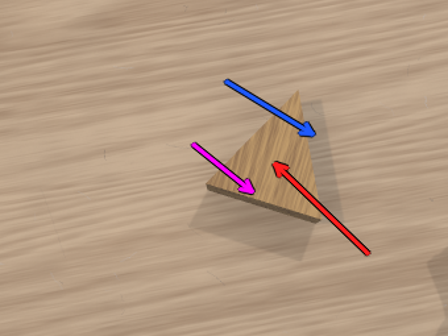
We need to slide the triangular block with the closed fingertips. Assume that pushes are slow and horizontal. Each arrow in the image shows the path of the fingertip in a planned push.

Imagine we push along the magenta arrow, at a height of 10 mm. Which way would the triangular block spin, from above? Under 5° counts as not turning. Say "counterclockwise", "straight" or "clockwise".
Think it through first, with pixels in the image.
The push goes from (193, 144) to (251, 191).
In the image, it goes mostly right.
The center of mass is at (273, 168).
The push's line passes below the center of mass.
Pushing right, below the center of mass, turns it counterclockwise.
Answer: counterclockwise
